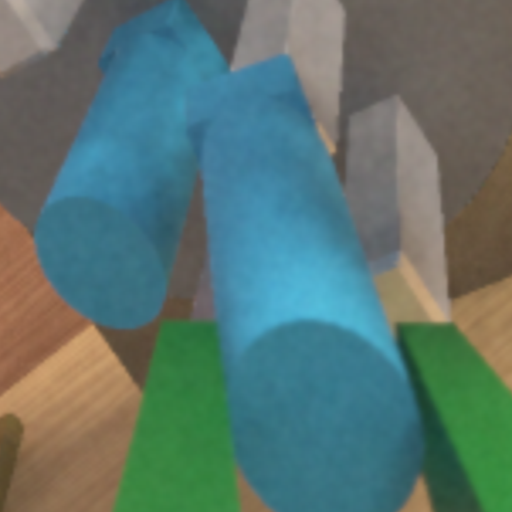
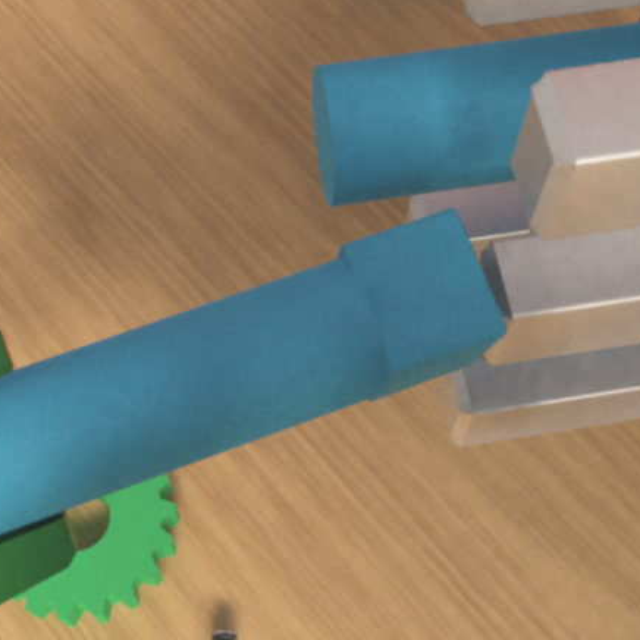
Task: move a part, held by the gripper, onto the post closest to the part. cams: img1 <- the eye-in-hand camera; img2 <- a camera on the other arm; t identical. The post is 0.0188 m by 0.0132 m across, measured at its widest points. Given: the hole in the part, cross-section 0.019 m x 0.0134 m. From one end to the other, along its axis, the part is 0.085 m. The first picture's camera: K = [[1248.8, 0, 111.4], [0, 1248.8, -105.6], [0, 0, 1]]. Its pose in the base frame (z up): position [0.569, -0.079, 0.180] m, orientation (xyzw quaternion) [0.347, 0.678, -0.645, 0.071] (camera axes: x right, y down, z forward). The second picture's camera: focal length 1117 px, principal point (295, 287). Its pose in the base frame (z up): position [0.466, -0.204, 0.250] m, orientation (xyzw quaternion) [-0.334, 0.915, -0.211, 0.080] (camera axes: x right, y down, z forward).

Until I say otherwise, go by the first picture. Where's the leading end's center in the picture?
(259, 134)
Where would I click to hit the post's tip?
(278, 130)
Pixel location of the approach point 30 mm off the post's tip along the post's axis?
(263, 223)
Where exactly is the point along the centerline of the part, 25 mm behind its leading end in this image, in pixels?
(273, 195)
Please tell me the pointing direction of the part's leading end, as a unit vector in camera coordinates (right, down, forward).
[0.03, -0.20, 0.98]
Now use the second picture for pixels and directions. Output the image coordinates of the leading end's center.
(462, 290)
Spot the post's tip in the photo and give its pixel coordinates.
(481, 307)
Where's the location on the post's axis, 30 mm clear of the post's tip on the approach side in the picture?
(289, 335)
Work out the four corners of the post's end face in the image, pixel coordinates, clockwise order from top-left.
(480, 249), (498, 316), (481, 360), (465, 298)
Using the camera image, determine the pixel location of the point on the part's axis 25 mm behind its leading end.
(311, 344)
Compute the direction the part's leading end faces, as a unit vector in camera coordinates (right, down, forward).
[0.93, -0.32, 0.16]
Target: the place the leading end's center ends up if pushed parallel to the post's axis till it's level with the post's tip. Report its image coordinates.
(479, 287)
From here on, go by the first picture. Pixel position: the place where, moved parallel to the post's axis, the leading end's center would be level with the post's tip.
(261, 126)
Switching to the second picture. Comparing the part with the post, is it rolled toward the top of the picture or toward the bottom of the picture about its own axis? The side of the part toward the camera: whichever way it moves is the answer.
Down
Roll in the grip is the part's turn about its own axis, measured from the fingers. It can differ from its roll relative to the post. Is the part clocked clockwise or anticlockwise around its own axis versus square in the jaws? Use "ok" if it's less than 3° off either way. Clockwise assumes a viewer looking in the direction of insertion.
Anticlockwise
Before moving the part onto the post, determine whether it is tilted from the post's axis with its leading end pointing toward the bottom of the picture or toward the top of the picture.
Up
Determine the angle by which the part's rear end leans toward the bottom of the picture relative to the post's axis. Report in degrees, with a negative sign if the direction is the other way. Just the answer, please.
+11
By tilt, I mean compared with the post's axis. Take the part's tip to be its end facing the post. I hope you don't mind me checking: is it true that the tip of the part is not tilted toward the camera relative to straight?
Yes
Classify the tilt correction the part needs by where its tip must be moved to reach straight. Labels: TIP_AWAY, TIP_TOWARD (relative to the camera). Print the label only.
TIP_TOWARD
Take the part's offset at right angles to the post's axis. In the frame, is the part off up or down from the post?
up
